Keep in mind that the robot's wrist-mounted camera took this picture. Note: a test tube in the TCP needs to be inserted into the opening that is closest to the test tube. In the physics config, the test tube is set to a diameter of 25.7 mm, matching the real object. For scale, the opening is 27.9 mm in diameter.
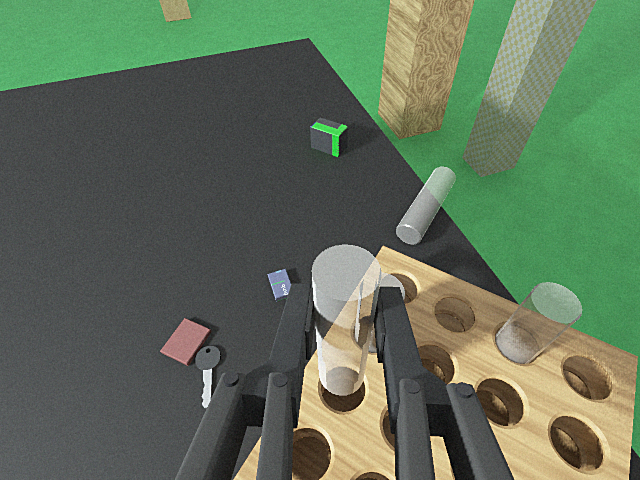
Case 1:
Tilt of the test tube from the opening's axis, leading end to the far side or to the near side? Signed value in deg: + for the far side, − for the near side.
-1.9
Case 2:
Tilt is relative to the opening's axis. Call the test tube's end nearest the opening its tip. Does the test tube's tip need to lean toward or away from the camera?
It needs to lean away from the camera.
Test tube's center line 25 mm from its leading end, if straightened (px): (342, 356)
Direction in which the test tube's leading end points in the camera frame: [0.03, 0.66, 0.75]
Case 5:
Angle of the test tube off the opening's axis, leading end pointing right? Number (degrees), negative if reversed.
0.2
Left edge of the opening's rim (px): (321, 384)
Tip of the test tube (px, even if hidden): (341, 373)
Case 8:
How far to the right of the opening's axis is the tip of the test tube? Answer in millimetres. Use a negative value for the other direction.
-2
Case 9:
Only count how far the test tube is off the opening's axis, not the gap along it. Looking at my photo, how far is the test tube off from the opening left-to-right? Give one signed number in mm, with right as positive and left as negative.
-2 mm
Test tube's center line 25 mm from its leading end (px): (342, 354)
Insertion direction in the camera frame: [0.03, 0.63, 0.77]
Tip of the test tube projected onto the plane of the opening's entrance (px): (340, 386)
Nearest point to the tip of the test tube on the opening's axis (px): (344, 373)
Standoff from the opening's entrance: 24 mm
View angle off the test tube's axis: 21.2 deg
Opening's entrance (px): (343, 387)
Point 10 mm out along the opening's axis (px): (343, 381)
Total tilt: 1.9 deg
